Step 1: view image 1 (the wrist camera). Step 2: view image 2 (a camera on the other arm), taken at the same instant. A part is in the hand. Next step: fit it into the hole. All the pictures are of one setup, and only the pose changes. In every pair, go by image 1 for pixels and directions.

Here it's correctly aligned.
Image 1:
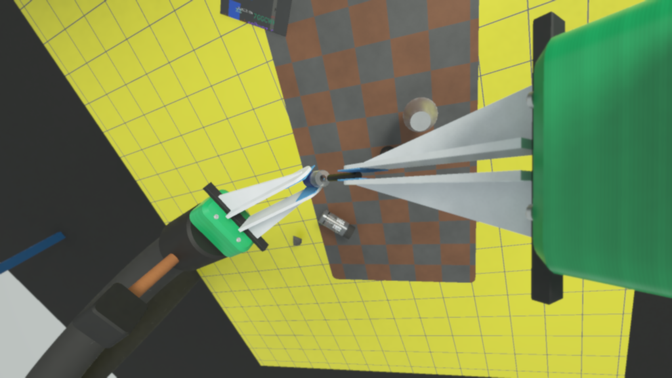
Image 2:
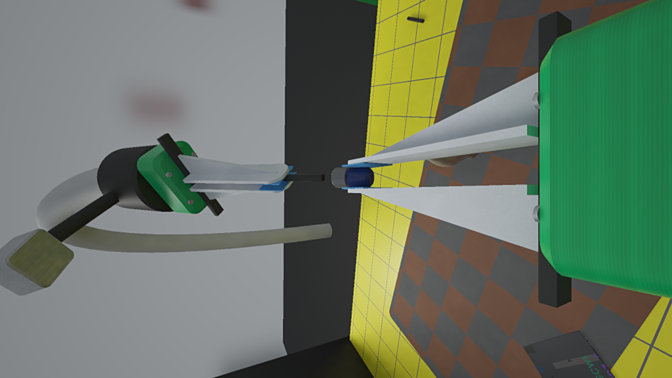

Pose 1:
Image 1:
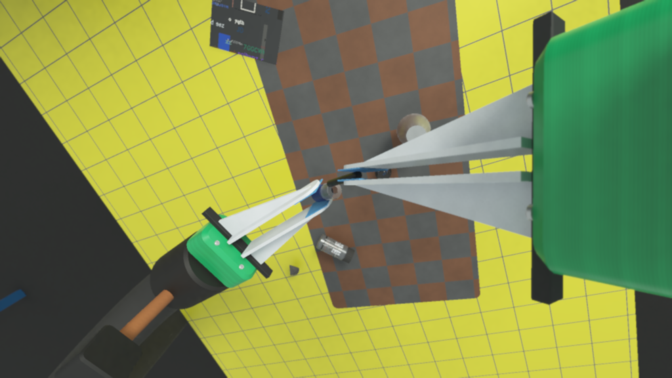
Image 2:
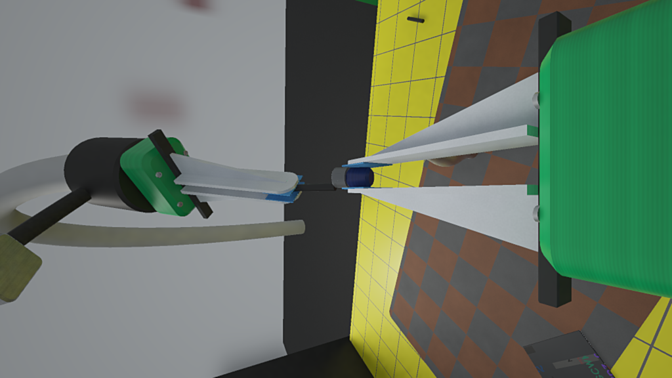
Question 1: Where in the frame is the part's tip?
x=329, y=183
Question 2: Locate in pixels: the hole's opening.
x=334, y=190
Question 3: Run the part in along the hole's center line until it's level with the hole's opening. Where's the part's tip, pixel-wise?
x=329, y=183
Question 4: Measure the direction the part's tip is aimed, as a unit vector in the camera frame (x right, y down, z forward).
[-0.52, 0.13, 0.84]
